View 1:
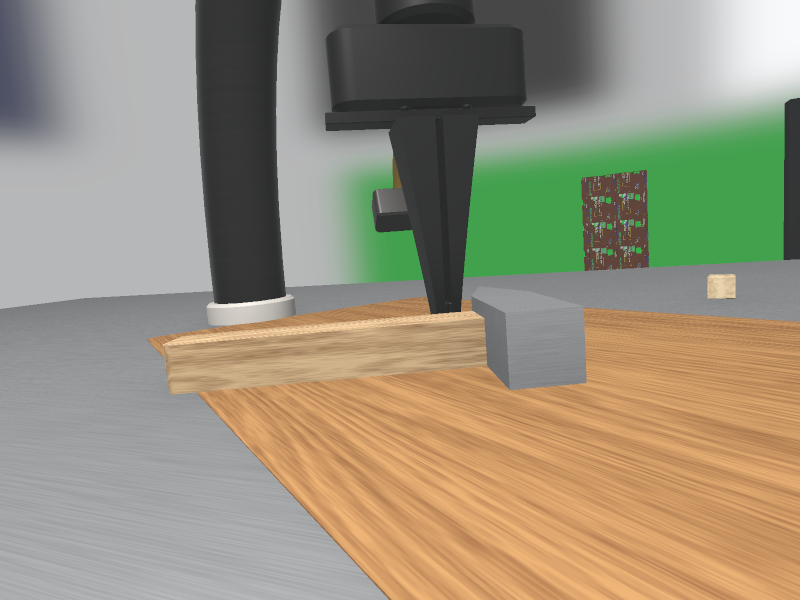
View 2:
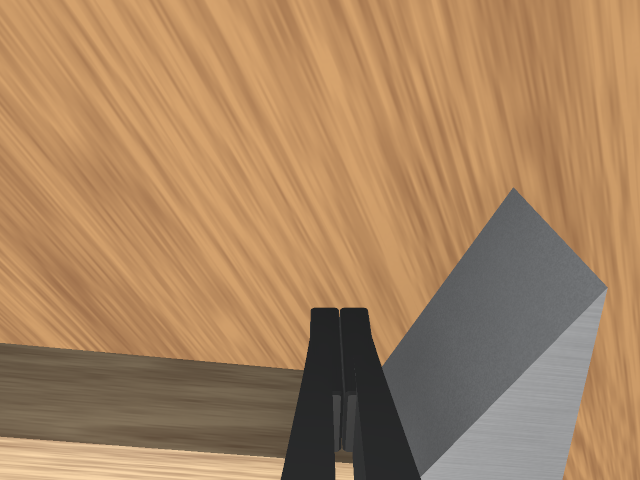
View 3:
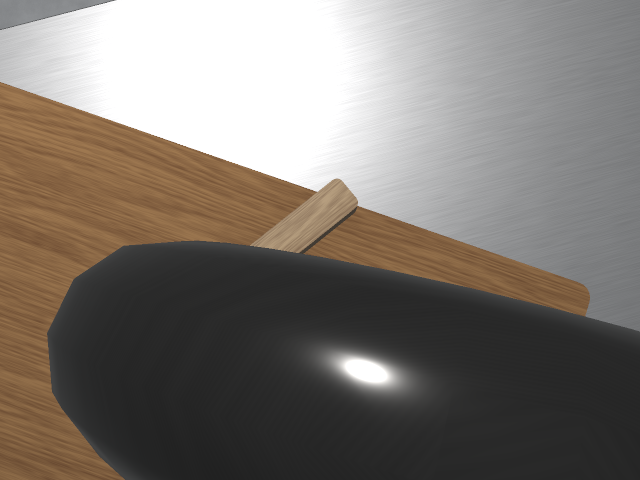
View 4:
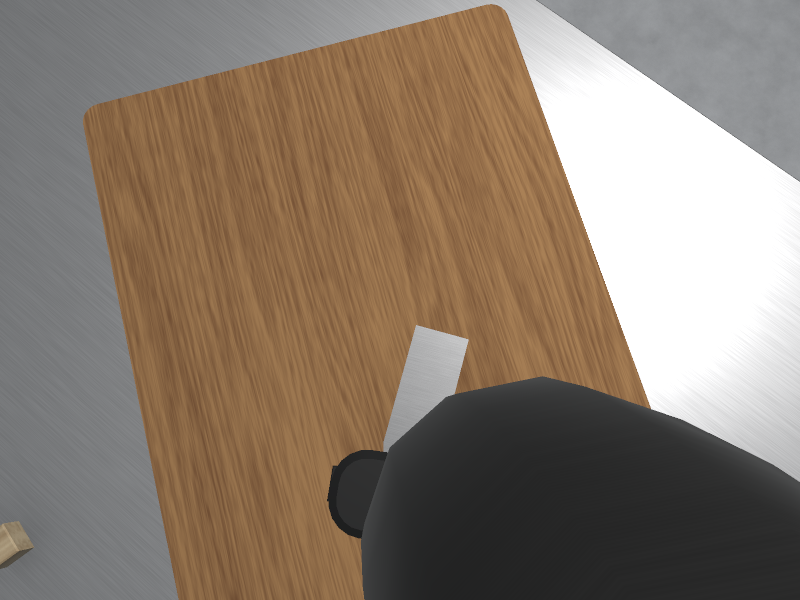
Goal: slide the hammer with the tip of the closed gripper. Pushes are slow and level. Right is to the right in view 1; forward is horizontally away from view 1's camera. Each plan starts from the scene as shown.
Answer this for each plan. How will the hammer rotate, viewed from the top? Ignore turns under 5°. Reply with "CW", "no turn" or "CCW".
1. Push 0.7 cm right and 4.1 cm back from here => CCW
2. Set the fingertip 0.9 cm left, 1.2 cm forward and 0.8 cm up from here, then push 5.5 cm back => CCW
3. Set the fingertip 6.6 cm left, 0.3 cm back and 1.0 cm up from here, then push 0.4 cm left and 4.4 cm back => CCW
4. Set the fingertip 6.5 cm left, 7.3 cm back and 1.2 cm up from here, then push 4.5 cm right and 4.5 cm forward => CW
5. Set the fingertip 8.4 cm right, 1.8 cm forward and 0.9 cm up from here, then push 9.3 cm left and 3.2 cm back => CCW
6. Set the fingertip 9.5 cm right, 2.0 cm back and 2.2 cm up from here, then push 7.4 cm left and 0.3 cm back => CCW
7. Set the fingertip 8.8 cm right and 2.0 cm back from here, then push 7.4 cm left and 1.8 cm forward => CCW
